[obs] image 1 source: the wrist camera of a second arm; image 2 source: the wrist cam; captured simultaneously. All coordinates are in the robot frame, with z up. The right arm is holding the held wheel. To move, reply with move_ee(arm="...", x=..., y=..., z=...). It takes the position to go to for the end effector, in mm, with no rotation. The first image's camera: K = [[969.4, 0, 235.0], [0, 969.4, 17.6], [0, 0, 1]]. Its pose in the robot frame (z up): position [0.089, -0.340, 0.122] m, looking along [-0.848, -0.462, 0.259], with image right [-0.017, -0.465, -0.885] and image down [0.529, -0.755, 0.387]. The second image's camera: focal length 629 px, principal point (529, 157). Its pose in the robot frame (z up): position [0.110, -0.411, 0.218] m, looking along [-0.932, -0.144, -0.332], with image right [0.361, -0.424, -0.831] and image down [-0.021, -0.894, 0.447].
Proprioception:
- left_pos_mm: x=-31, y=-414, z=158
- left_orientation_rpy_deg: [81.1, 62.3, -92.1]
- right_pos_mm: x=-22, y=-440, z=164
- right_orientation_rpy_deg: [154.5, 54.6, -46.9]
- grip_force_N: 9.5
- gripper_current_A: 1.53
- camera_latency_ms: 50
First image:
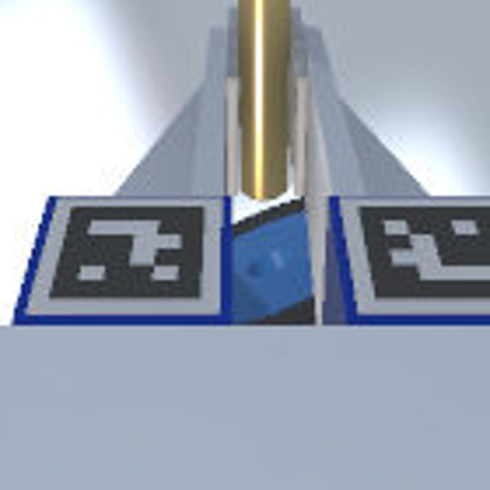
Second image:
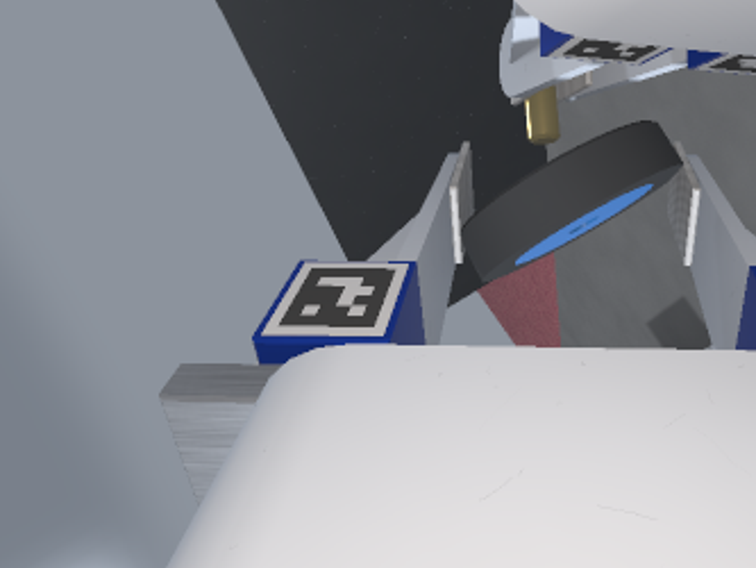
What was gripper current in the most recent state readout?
1.53 A
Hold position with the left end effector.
move_ee(arm="left", x=-31, y=-414, z=158)
